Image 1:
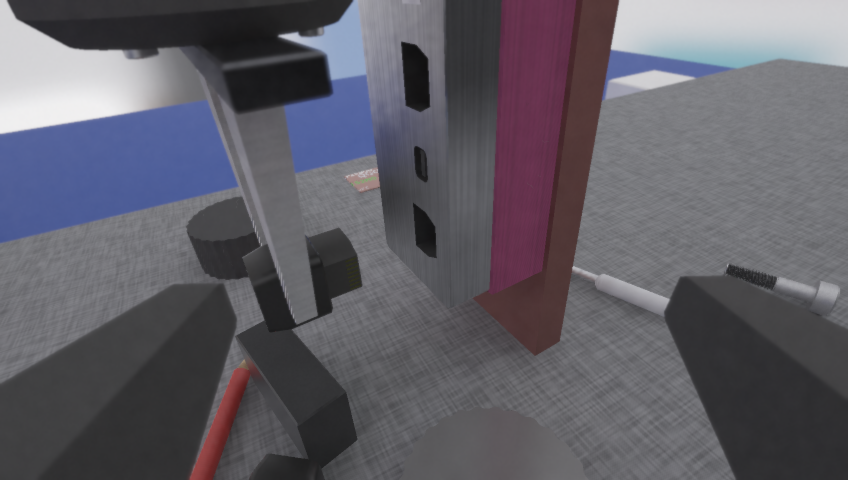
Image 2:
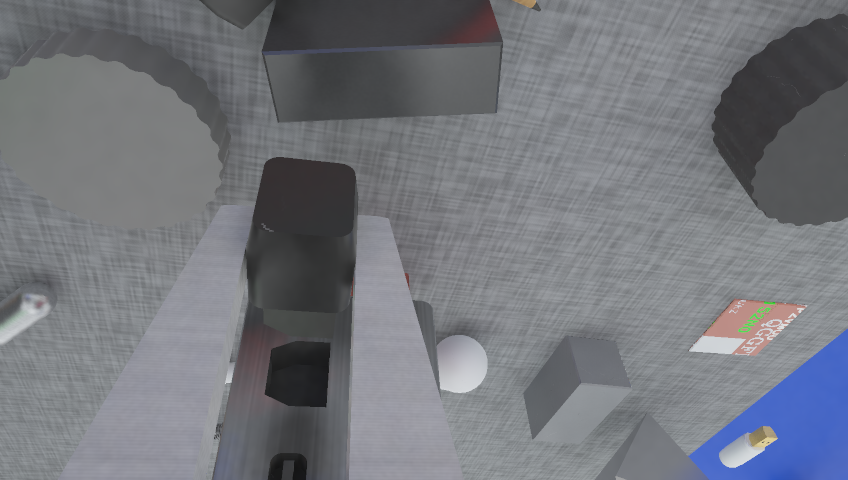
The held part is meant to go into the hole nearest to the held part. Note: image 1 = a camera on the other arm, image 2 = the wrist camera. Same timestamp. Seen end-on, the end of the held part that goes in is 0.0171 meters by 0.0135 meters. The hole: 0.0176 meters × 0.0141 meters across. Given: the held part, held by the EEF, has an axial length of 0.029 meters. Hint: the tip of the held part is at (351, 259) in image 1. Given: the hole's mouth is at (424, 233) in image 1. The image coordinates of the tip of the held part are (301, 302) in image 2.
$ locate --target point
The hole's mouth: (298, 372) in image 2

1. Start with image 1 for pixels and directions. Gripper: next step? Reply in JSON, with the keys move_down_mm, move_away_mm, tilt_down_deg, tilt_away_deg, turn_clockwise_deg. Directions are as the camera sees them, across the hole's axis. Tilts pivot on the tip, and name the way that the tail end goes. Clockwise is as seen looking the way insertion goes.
{"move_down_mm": 0.2, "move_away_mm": 0.1, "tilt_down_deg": 0, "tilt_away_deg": 0, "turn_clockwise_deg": 0}
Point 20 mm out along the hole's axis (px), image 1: (371, 253)
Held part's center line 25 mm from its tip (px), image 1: (270, 289)
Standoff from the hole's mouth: 26.5 mm
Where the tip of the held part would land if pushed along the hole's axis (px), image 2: (298, 373)
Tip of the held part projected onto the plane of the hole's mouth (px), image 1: (424, 232)
